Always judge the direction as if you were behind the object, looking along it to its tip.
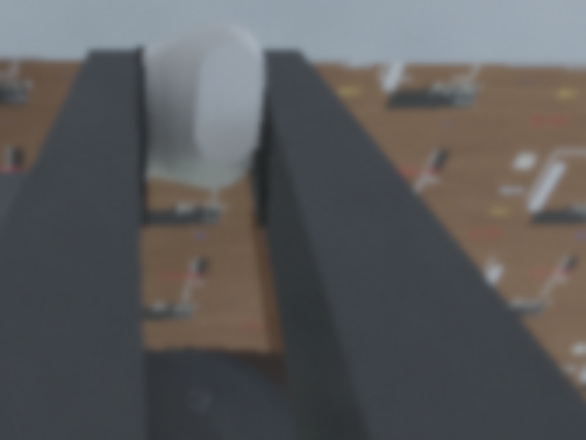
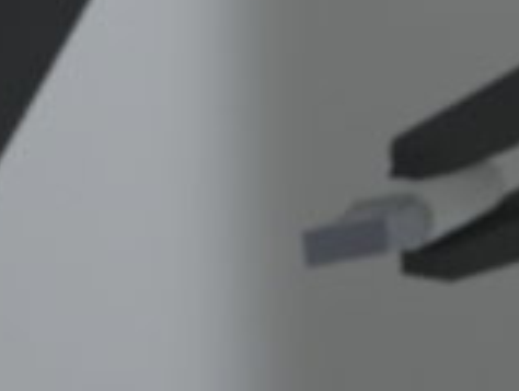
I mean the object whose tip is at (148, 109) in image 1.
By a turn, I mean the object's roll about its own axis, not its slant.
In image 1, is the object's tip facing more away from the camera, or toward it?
Away
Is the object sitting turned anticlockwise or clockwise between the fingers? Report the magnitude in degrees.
7° clockwise
